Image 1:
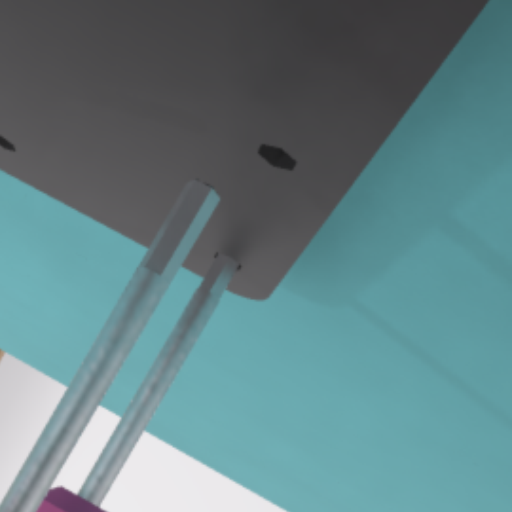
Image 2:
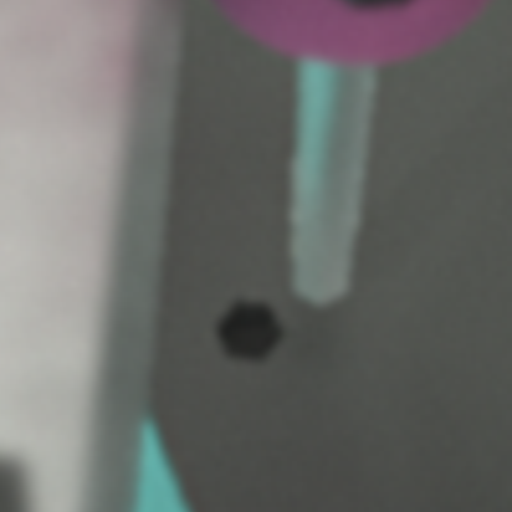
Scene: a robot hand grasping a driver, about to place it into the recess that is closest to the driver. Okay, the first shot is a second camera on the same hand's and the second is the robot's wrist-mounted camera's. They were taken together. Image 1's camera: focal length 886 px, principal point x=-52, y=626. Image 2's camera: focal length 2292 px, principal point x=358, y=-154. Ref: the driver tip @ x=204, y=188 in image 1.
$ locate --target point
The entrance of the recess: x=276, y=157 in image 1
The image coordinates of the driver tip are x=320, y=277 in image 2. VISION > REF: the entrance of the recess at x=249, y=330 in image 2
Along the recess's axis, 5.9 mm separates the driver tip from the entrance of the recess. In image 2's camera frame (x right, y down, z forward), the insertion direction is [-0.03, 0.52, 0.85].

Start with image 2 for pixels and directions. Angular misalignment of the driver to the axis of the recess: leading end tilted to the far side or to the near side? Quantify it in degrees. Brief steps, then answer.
If it were straight, the driver would be seen about 21° from end-on
It's seen about 21° from end-on
Its tail end leans 21 - 21 = 0°
Final answer: 0°
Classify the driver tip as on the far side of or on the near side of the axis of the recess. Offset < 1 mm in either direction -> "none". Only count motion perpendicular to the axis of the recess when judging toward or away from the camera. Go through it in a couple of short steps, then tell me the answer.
Image 2: leading end at x=320, y=277, recess at x=249, y=330
Image 1: leading end at x=204, y=188, recess at x=276, y=157
Let g be the gap along the axis, d the offset away from image 2's camera, and s the offset to the right in image 2
s ≈ 4.7 mm
In image 2 it looks 3.2 mm out along the axis: 0.34 g + 0.94 d - 0.04 s = 3.2
In image 1 it looks 5.4 mm out along the axis: 0.93 g + 0.34 d - 0.13 s = 5.4
Solving: g = 5.9 mm, d = 1.5 mm
Final answer: Far side
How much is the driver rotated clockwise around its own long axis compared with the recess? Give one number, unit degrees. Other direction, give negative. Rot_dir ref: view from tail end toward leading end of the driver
23
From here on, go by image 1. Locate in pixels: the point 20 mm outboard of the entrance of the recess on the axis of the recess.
x=173, y=335
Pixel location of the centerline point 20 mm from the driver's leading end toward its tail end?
x=103, y=361
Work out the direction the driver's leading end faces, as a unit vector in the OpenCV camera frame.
[0.50, -0.85, -0.19]
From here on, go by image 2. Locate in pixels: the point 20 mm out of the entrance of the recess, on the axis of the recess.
x=245, y=214
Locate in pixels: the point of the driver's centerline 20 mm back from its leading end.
x=330, y=151
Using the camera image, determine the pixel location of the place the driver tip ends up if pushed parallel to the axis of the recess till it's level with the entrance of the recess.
x=319, y=309
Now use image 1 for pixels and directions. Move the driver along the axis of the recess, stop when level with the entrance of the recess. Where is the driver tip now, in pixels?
x=235, y=134
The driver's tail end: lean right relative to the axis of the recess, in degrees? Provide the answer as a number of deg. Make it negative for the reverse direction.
-1
